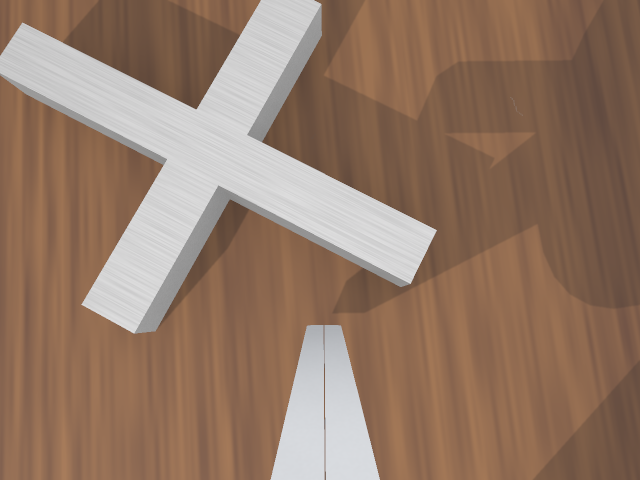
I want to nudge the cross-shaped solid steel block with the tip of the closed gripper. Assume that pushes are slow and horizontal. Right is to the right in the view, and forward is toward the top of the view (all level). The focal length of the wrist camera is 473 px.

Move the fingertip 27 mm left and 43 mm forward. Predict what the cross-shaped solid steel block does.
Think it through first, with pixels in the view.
The push goes from (324, 331) to (221, 169).
In the view, it goes mostly up.
The center of mass is at (213, 156).
The push's line passes through the center of mass.
Pushing up, through the center of mass, slides it with almost no turn.
Answer: It slides along with almost no turn.
